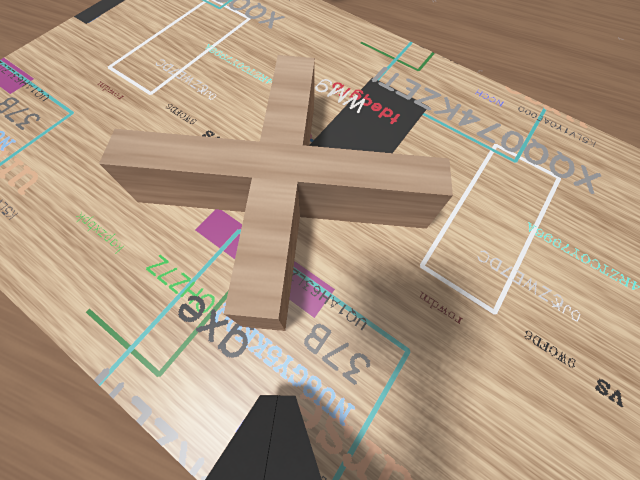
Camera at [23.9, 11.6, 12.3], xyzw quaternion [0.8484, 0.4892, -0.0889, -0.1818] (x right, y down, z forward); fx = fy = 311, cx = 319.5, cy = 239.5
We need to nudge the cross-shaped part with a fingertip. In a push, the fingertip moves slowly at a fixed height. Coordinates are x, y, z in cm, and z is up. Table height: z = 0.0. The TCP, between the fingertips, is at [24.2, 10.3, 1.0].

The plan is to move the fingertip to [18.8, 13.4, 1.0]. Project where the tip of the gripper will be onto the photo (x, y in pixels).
[285, 229]

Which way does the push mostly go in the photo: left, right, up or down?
up

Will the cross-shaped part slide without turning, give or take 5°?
Yes.

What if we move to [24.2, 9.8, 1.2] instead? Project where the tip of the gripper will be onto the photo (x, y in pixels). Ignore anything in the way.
[265, 414]

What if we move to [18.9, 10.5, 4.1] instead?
[188, 232]
